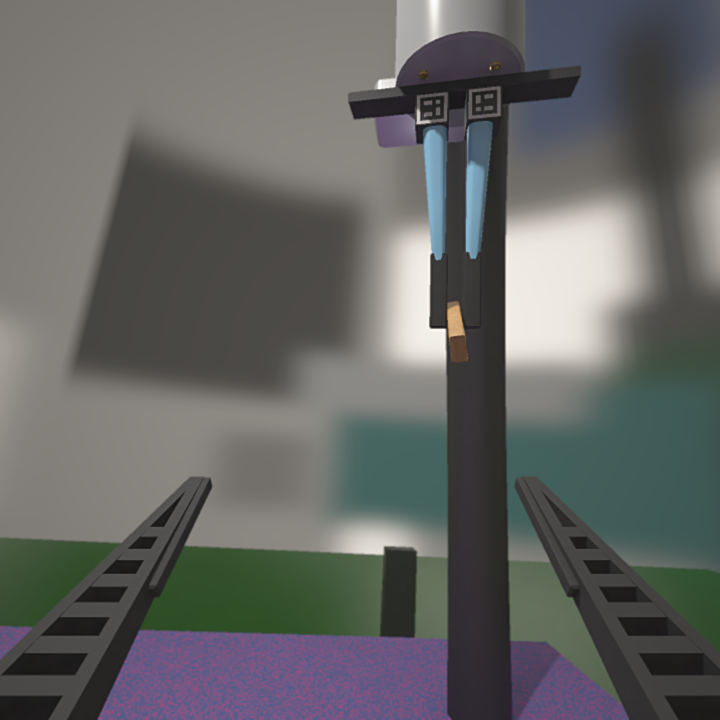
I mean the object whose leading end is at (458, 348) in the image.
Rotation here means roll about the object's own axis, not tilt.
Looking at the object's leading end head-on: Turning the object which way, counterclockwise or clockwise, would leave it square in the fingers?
Clockwise
